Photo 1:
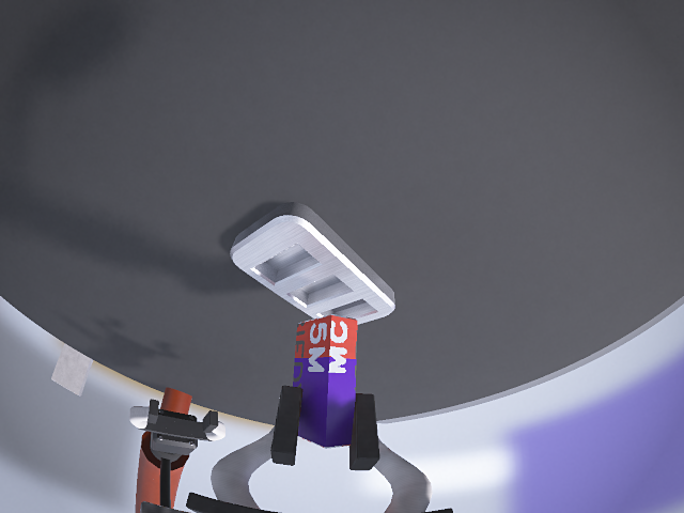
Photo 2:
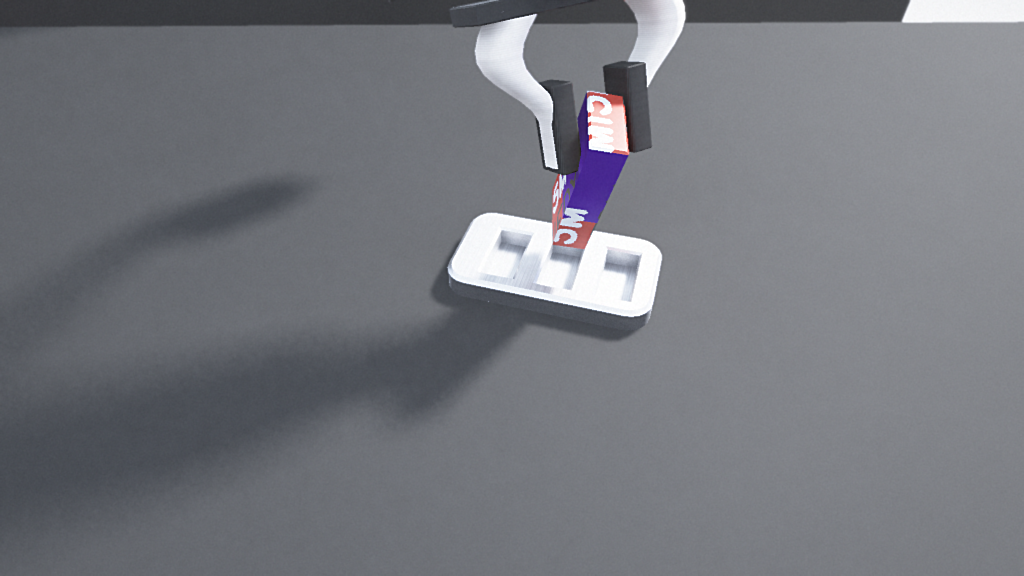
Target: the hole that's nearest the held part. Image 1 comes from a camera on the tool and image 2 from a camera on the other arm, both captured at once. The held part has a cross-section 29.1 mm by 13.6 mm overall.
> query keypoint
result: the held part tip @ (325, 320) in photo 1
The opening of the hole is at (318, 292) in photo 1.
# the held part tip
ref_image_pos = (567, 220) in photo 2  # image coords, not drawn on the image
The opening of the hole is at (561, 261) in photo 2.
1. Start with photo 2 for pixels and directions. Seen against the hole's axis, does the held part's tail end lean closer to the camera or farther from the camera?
closer
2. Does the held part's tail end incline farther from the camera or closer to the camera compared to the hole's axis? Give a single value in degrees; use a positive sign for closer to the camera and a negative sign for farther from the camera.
+11
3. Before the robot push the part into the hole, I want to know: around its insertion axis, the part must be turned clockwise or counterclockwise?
Clockwise
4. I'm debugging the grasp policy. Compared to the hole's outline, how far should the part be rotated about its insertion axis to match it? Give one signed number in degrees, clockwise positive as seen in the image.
15°
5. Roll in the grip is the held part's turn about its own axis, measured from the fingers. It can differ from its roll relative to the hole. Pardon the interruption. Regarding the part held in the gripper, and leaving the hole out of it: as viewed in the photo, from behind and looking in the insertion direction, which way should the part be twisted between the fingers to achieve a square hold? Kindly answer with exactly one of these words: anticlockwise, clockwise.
anticlockwise
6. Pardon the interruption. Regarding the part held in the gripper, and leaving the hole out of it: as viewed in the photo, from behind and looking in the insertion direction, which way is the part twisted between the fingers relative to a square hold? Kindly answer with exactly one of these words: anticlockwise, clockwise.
clockwise
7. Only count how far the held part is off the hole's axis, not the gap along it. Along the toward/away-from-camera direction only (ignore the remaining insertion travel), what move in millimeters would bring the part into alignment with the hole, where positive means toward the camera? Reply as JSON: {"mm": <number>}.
{"mm": 6}
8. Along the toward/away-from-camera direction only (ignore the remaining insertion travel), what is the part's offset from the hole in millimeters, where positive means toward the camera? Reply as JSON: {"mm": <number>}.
{"mm": -6}
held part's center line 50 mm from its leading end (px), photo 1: (320, 429)
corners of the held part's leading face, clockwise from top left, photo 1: (299, 322), (332, 313), (354, 318), (320, 326)
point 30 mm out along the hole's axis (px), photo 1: (312, 347)
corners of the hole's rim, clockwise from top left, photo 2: (553, 237), (584, 243), (569, 288), (536, 281)
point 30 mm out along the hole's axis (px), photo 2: (565, 205)
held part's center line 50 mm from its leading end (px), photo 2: (603, 130)
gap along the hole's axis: 18 mm
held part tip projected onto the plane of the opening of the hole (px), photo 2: (565, 252)
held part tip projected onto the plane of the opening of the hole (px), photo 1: (328, 289)
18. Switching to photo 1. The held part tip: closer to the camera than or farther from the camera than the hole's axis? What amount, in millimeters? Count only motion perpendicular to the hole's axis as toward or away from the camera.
closer, 4 mm
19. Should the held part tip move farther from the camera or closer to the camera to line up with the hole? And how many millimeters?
farther, 4 mm
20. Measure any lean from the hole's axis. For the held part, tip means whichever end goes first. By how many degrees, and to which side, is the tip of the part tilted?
3° to the left
